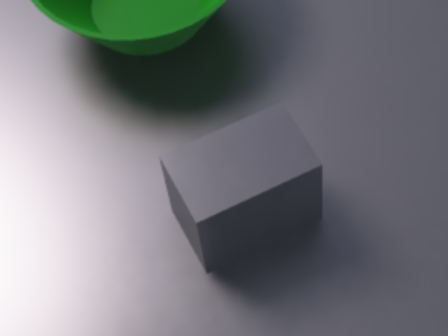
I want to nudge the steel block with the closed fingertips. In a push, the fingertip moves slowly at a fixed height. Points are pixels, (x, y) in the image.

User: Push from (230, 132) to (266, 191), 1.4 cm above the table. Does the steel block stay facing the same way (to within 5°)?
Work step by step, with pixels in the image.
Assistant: In the image, it goes mostly down.
The center of mass is at (243, 188). Projected to the push's height, it's at (245, 202).
The push's line passes right of the center of mass.
Pushing down, right of the center of mass, turns it clockwise.
Answer: No
